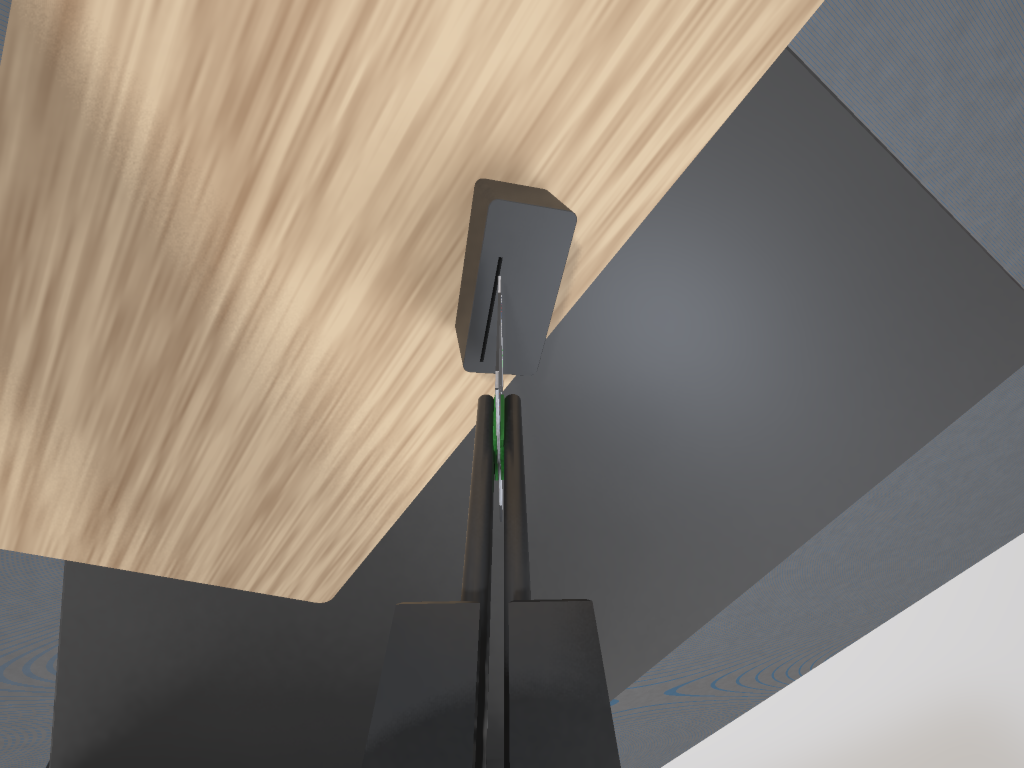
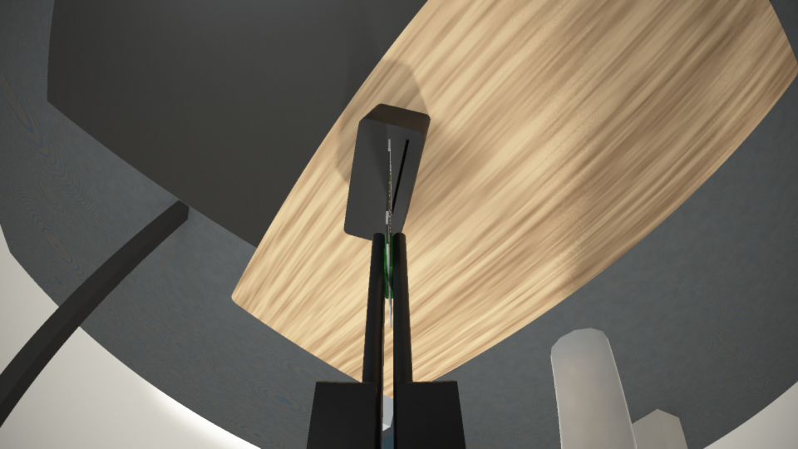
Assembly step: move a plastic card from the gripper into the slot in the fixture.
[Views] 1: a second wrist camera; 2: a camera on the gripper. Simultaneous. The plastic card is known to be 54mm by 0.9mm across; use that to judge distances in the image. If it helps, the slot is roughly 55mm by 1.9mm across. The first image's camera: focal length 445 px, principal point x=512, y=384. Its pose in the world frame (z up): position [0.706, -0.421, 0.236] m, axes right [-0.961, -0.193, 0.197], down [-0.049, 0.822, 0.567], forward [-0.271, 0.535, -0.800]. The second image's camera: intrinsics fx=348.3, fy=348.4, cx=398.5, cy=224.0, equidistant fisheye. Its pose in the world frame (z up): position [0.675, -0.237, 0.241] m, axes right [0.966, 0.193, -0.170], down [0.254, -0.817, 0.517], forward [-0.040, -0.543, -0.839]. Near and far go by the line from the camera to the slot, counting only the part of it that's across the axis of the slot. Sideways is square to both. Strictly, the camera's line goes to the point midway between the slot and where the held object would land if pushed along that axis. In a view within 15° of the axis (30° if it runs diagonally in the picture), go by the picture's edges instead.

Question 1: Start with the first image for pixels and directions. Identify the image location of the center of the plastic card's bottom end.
x=501, y=332
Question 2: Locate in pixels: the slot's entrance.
x=490, y=313
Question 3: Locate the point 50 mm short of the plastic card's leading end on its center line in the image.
x=500, y=394
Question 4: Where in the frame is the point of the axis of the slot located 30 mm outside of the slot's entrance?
x=501, y=344
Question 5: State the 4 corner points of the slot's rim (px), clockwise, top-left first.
x=498, y=257, x=502, y=258, x=483, y=361, x=479, y=361
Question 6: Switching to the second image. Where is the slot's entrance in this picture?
x=398, y=180
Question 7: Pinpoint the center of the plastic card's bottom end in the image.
x=390, y=182
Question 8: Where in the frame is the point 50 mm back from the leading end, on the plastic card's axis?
x=389, y=230
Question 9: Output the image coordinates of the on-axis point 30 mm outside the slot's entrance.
x=389, y=202
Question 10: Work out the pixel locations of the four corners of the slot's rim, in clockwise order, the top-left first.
x=406, y=139, x=409, y=140, x=392, y=216, x=389, y=215
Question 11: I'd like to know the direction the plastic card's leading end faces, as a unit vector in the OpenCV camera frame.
[-0.01, -0.55, 0.83]
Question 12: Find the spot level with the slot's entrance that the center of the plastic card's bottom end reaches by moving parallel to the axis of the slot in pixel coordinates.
x=394, y=174
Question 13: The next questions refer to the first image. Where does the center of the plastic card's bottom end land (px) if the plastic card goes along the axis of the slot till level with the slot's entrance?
x=496, y=320
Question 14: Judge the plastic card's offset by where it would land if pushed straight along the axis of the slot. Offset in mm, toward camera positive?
-4.6 mm
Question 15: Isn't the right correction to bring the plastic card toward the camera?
Yes
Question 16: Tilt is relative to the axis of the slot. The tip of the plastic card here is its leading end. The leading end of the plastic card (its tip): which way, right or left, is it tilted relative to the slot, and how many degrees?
Right, 9.6°
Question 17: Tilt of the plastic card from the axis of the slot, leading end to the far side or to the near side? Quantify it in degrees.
Far side, 4.9 deg
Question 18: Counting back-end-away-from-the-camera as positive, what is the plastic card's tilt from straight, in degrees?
-4.9 degrees
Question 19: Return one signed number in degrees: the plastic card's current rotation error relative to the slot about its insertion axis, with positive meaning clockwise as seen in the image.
-11.6
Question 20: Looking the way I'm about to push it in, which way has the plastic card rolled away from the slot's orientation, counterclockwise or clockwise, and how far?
Counterclockwise, 11.6°.
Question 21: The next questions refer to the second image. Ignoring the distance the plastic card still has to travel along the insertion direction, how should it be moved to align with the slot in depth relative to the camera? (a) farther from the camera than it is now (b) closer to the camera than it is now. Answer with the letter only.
a
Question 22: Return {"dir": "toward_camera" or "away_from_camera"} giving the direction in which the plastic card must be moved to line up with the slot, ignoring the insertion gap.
{"dir": "away_from_camera"}
